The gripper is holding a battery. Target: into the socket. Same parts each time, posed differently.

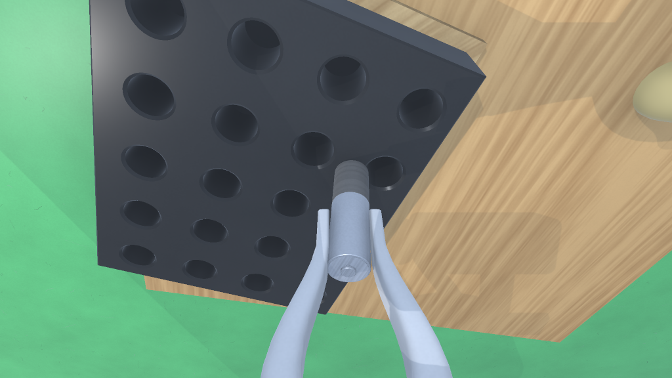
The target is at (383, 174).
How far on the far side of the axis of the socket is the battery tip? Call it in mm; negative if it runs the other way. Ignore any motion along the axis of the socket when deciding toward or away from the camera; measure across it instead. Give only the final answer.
-2.7

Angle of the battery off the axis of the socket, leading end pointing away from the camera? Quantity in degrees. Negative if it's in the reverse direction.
-1

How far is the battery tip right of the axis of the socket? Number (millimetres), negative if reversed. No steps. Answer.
-13.5

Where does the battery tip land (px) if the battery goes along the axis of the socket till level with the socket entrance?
(351, 172)

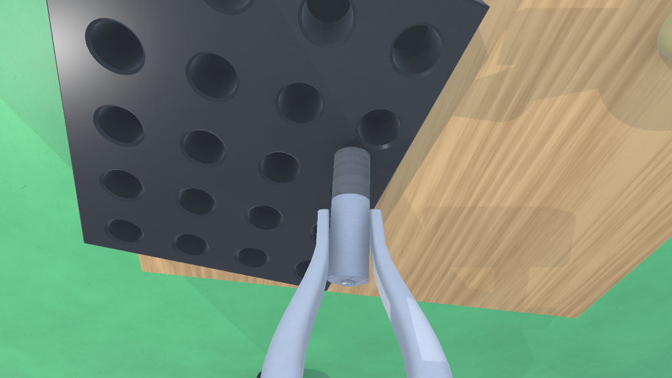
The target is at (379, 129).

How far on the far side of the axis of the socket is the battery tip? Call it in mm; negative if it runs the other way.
9.1

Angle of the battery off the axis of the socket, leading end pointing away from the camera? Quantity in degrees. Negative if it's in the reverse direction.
-21

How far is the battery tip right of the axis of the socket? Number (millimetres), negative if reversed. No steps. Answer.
-11.7

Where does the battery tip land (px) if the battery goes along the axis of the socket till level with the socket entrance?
(352, 152)

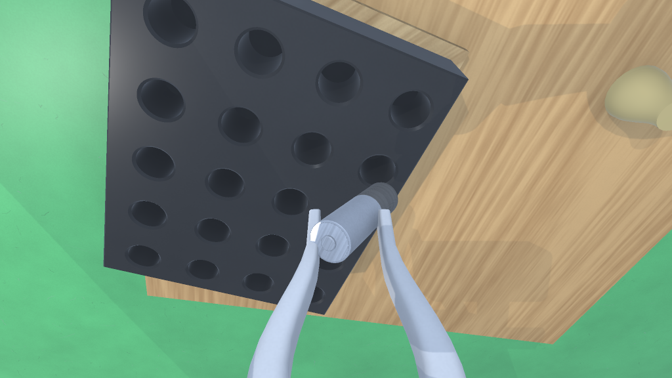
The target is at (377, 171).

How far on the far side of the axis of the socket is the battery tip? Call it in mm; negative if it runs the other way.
3.8

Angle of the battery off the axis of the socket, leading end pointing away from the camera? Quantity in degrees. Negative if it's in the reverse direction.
26

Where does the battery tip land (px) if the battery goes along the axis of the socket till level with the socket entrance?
(378, 178)

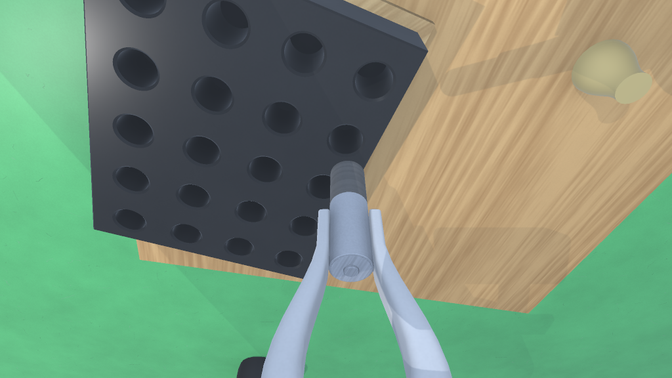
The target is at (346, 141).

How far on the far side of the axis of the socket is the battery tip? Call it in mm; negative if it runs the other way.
0.0

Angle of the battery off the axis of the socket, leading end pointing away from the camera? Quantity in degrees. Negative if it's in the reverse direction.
0

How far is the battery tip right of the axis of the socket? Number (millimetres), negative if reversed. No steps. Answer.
0.0

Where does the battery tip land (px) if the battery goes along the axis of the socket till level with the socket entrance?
(346, 141)

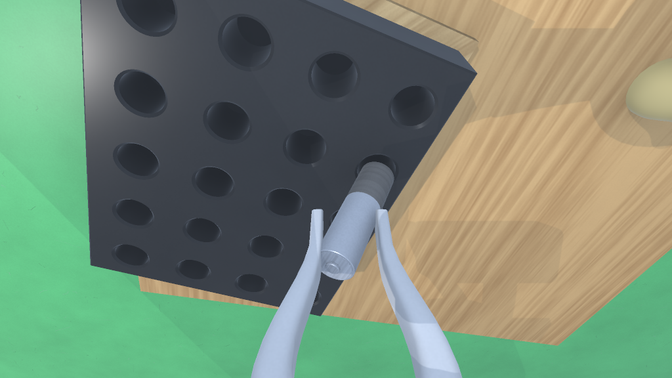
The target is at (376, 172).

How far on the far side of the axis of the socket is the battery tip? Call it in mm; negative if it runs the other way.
-0.1

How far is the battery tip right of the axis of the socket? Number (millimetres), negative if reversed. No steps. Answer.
0.2

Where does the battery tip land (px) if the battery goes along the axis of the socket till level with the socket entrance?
(377, 171)

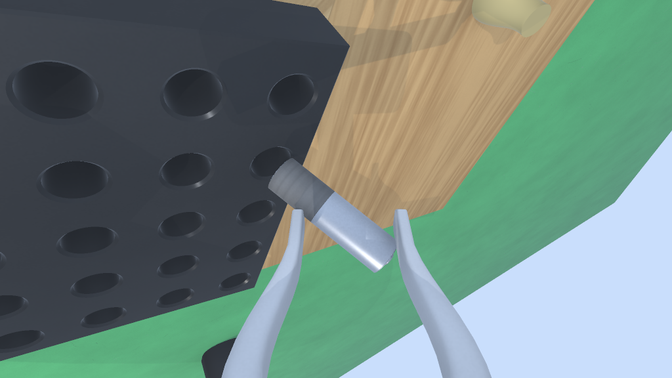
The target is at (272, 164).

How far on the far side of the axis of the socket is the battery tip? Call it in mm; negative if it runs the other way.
-4.7

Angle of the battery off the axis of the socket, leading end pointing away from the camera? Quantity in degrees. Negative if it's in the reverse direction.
-24

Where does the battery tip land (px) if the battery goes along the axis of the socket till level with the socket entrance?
(271, 156)

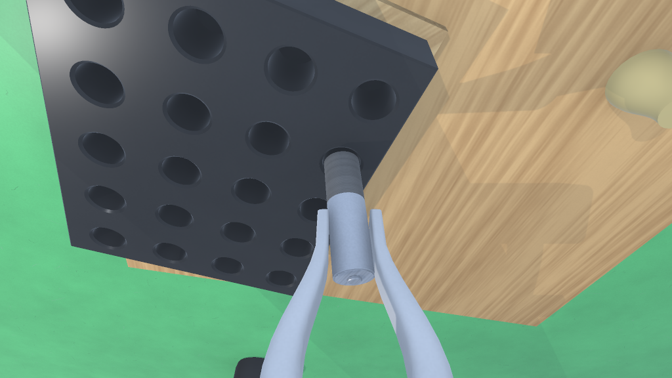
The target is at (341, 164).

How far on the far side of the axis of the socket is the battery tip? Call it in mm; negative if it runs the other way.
-3.4

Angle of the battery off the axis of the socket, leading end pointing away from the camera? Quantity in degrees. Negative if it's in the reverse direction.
-11

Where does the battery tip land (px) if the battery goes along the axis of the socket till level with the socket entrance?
(341, 158)

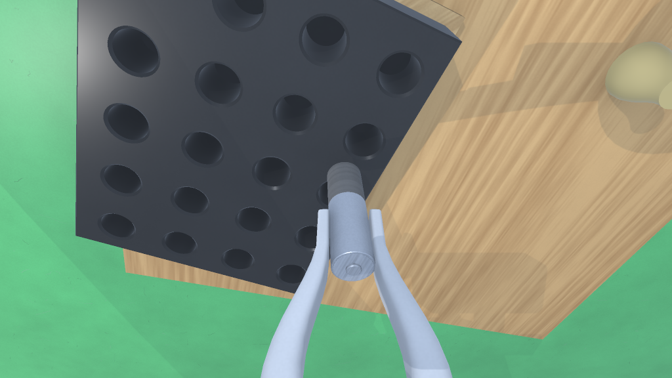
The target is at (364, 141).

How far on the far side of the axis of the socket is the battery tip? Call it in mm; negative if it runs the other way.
9.2

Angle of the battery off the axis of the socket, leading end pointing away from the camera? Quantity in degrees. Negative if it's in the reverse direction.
-2

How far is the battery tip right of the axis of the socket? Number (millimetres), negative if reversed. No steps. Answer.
-9.9

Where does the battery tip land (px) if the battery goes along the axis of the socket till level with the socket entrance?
(343, 161)
